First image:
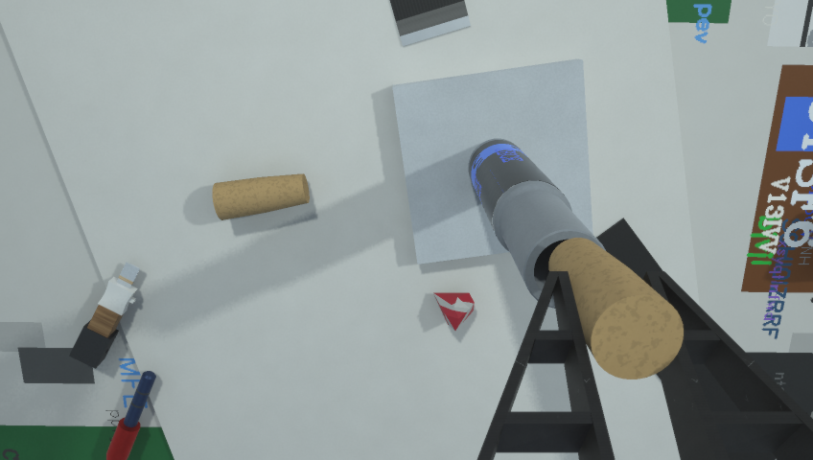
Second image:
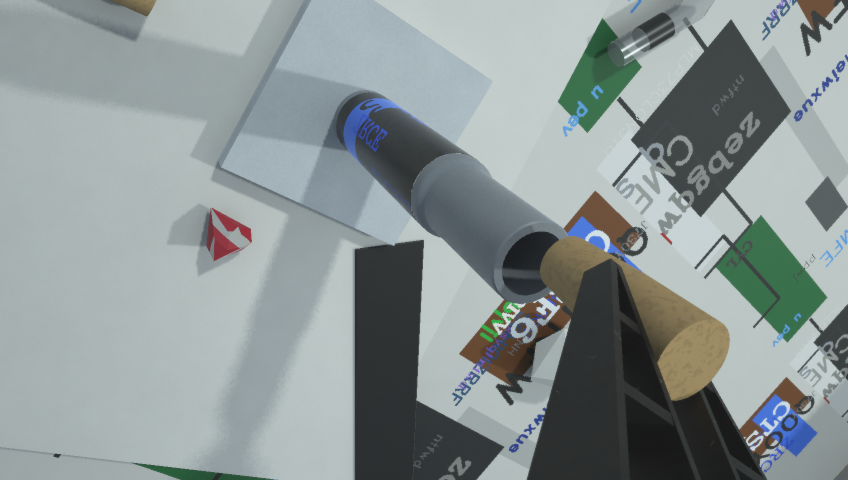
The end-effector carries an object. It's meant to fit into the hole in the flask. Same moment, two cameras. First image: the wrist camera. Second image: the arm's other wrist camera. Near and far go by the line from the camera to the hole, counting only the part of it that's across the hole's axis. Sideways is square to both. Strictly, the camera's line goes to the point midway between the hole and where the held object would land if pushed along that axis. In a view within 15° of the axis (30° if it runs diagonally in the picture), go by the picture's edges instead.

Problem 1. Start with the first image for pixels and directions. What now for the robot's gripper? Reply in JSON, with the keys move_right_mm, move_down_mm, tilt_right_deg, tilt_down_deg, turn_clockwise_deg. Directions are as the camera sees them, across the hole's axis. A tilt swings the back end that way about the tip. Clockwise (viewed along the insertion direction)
{"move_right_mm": 0.1, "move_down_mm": 4.6, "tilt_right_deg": -2, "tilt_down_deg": 0, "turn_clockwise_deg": 0}
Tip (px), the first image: (576, 263)
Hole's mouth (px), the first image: (566, 270)
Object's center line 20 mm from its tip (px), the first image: (604, 298)
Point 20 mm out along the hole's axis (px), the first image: (589, 303)
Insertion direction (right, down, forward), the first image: [-0.01, -0.30, 0.96]
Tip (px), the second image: (565, 262)
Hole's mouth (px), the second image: (533, 264)
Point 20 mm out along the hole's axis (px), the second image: (584, 307)
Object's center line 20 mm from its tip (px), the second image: (625, 309)
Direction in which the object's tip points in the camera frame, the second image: [-0.40, -0.41, 0.82]
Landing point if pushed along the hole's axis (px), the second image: (545, 247)
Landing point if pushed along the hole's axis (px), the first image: (567, 252)
